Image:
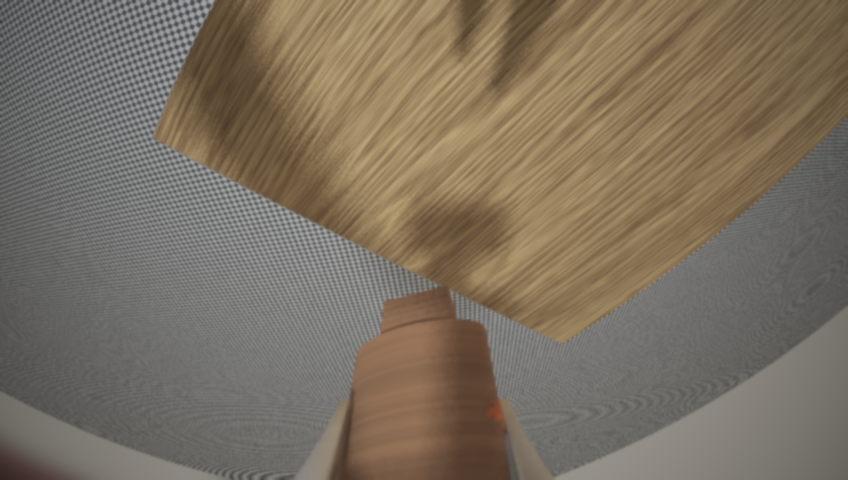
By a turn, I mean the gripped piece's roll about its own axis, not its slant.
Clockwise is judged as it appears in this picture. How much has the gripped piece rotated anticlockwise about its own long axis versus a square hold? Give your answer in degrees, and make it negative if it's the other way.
17
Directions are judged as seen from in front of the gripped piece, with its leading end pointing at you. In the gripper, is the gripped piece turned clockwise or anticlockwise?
Clockwise
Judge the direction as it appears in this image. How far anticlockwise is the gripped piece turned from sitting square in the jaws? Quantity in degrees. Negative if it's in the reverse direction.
17
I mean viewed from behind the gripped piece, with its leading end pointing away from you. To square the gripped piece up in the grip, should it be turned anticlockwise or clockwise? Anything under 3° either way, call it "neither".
Clockwise
